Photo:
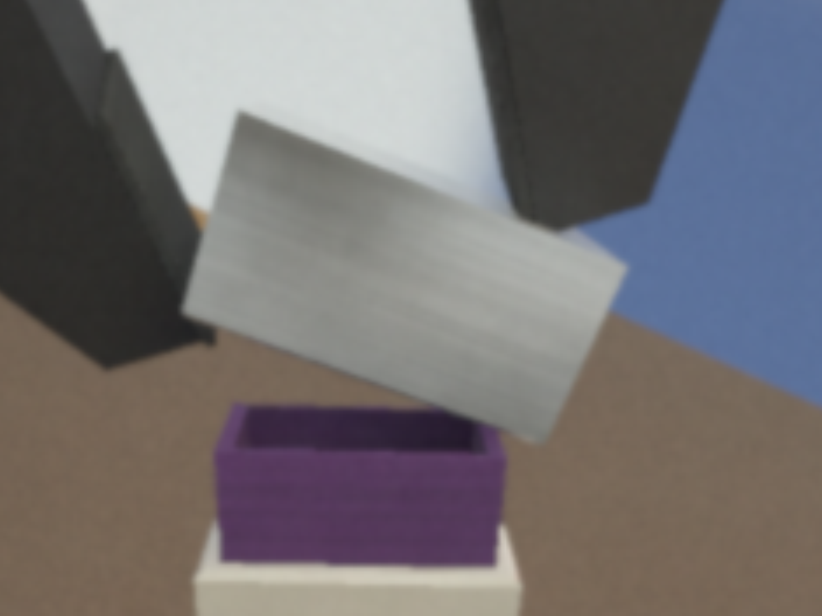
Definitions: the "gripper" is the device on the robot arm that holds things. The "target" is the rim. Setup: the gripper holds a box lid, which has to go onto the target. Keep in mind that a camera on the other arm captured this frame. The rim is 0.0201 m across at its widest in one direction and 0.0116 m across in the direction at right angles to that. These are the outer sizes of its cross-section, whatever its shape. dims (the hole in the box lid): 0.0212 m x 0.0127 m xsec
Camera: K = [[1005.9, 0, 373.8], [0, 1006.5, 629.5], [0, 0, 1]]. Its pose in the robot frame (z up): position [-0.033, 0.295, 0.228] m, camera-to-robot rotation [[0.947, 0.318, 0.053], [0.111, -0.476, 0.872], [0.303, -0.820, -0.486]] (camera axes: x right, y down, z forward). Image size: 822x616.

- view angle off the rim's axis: 72°
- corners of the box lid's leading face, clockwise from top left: (215, 269), (509, 380), (543, 447), (181, 316)
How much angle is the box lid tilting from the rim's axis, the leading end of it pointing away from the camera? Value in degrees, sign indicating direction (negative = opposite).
0
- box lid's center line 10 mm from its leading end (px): (415, 219)
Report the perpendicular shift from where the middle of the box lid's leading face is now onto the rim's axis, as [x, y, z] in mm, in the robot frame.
[0.3, -5.3, 0.1]
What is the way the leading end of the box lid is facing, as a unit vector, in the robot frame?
[-0.04, -0.04, -1.00]
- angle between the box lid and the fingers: 43°
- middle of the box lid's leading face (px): (367, 352)
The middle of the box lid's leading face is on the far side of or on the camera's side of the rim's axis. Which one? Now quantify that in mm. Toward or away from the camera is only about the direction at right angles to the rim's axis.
5.3 mm to the far side
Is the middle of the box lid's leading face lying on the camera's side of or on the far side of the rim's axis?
far side
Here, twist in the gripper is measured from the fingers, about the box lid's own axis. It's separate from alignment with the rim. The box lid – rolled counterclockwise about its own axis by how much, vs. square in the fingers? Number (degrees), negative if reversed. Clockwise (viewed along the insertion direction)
2
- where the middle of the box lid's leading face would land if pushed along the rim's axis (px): (366, 408)
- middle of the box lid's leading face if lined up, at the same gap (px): (362, 370)
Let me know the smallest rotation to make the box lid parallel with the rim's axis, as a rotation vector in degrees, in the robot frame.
[2, -19, 1]
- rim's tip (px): (361, 428)
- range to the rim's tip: 7.5 cm
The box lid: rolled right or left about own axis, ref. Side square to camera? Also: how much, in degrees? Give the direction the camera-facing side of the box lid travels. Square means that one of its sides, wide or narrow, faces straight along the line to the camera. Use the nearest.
5° right
